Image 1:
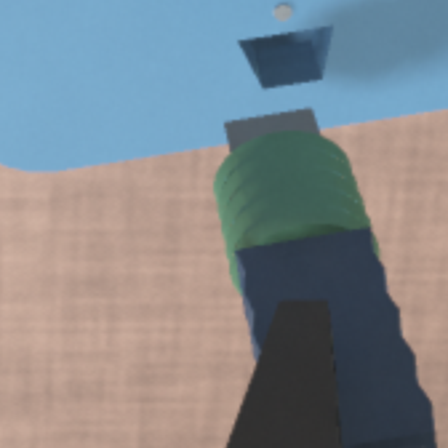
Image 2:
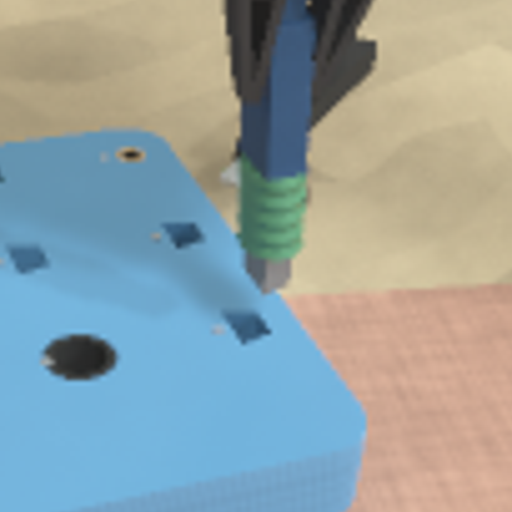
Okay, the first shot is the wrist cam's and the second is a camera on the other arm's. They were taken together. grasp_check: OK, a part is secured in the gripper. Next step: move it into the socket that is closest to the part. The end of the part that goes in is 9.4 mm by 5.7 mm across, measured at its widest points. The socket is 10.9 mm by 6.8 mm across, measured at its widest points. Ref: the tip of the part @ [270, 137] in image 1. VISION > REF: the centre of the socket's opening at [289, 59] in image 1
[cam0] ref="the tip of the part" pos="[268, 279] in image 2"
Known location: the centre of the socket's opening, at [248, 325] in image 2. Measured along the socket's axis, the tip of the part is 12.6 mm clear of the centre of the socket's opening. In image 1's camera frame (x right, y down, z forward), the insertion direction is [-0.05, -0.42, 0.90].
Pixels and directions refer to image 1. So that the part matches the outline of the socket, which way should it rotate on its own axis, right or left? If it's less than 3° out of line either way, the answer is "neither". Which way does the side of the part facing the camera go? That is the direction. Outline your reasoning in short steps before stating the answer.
Across its leading end, its midline runs from [227, 144] to [313, 129]
Matched to the socket, that would run from [227, 144] to [313, 129]
So it's rolled about 0°
Answer: neither

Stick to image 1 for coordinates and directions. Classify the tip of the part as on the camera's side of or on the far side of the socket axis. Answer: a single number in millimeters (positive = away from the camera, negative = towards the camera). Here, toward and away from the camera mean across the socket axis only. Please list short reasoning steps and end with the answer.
Image 1: leading end at [270, 137], socket at [289, 59]
Image 2: leading end at [268, 279], socket at [248, 325]
Let g be the gap along the axis, d the offset away from image 1's camera, and s the offset to the right in image 1
s ≈ -3.9 mm
In image 1 it looks 7.5 mm out along the axis: 0.53 g + 0.85 d + 0.02 s = 7.5
In image 2 it looks 8.6 mm out along the axis: 0.81 g + 0.3 d + 0.5 s = 8.6
Solving: g = 12.6 mm, d = 1.0 mm
Answer: 1.0

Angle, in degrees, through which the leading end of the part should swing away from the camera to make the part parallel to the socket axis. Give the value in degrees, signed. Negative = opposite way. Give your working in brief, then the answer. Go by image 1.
If it were straight, the part would be seen about 34° from end-on
It's seen about 32° from end-on
Its tail end leans 34 - 32 = 2° towards the camera, so its leading end points away from the camera
Answer: -2

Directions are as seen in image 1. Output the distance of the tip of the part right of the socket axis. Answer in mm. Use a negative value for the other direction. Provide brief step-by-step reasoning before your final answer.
Leading end at [270, 137], socket at [289, 59]
Gap along the axis ≈ 12.6 mm
Pushed straight in, it lands at [256, 74]
Its miss has a component of 34.9 px left
Scale that way ≈ 8.92 px/mm
Offset = 34.9 / 8.92 = 3.9 mm
Answer: -3.9

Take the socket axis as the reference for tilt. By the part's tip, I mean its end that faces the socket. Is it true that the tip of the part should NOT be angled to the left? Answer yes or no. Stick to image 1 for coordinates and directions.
yes

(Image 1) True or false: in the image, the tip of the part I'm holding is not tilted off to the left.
False
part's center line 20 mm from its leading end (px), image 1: [300, 245]
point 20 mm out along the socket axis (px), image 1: [315, 161]
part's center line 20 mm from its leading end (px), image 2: [272, 183]
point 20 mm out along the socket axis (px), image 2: [257, 235]
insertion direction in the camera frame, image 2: [-0.06, 0.79, 0.61]
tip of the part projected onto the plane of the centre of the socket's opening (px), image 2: [262, 335]

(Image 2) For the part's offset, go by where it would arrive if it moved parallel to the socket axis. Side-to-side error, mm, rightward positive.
2.9 mm
